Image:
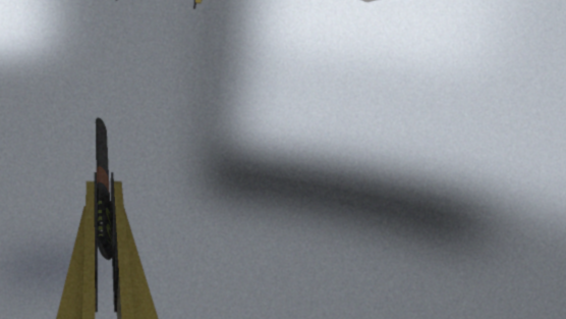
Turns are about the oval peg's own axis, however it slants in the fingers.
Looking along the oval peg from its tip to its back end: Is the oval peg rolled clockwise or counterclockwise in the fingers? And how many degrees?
17.5 degrees clockwise
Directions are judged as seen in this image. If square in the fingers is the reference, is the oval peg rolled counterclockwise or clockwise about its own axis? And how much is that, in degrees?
17.5 degrees counterclockwise
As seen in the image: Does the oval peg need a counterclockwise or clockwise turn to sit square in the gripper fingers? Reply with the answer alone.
Clockwise
